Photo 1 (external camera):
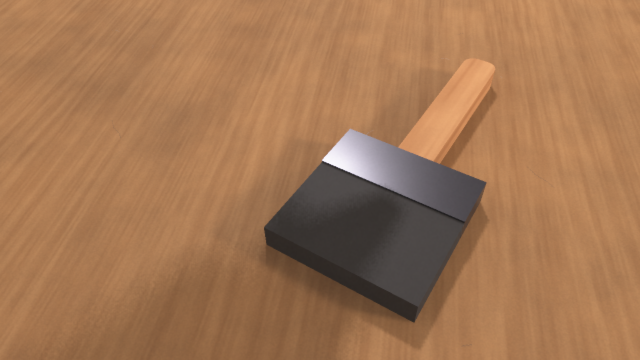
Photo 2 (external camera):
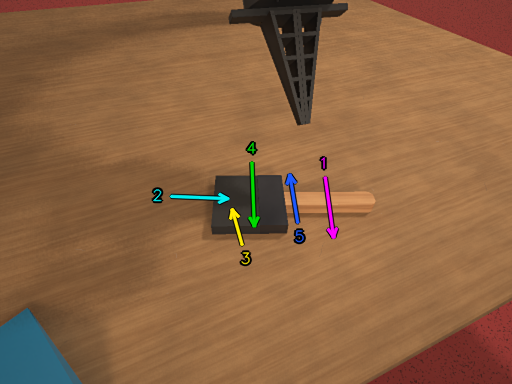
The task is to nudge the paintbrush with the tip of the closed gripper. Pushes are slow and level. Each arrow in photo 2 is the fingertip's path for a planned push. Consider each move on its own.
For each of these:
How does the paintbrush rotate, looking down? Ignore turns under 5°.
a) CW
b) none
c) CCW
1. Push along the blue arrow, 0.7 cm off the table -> c
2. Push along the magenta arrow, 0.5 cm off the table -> a
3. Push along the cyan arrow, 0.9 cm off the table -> b
